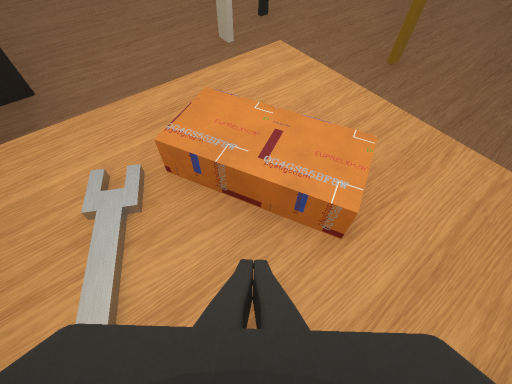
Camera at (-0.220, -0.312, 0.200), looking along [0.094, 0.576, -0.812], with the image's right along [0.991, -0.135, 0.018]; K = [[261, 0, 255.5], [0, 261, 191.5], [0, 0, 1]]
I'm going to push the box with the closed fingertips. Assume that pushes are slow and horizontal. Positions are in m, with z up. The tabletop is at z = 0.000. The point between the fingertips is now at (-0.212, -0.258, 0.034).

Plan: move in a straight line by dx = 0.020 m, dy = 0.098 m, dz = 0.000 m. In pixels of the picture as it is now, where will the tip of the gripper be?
(261, 158)

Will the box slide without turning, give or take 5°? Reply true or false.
true
